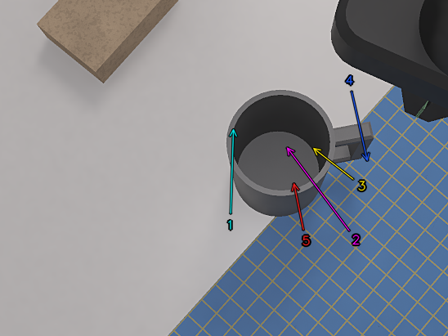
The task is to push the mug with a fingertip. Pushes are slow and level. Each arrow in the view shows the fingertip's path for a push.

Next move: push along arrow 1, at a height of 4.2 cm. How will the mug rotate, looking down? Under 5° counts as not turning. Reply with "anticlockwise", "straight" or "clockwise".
clockwise
